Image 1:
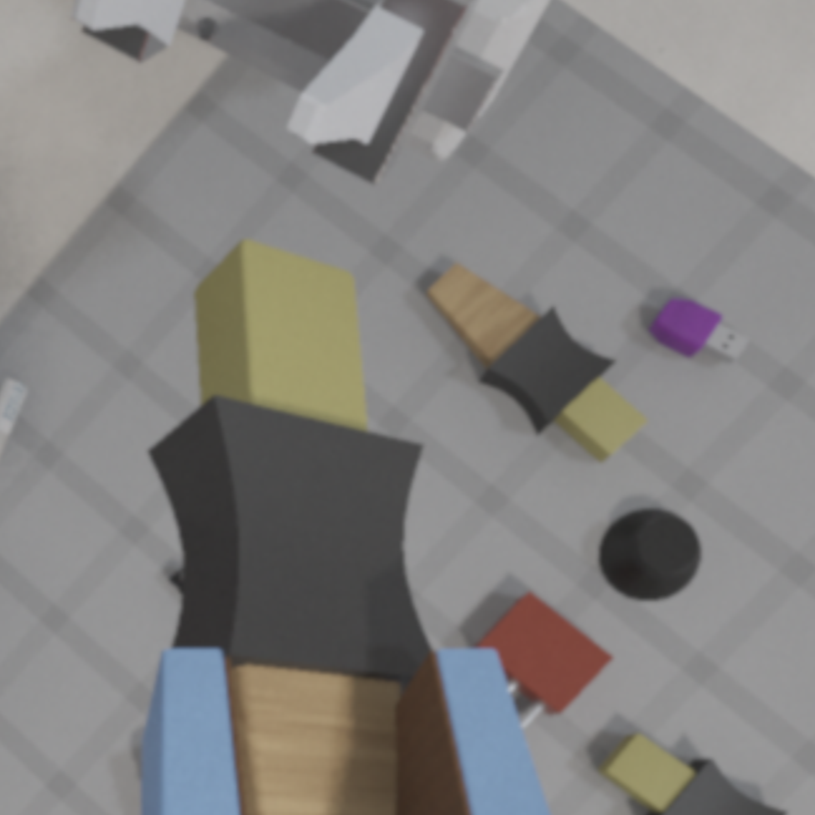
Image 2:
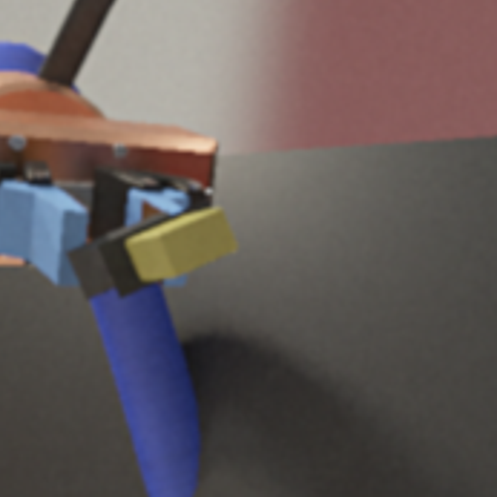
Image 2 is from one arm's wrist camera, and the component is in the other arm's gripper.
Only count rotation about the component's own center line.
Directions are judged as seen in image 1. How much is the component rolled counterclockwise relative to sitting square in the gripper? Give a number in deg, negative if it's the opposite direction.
-24

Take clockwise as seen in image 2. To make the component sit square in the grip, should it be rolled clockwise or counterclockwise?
Clockwise

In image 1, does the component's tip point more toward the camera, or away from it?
Away
